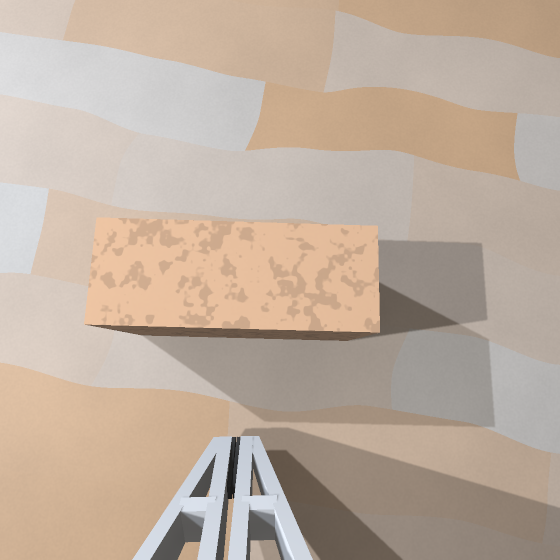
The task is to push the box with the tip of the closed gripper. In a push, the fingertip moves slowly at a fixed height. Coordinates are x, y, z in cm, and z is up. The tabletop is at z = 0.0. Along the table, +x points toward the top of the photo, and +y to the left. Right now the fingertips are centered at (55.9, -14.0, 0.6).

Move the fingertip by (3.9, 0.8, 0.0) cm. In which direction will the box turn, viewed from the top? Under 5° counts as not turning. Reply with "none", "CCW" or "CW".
CW
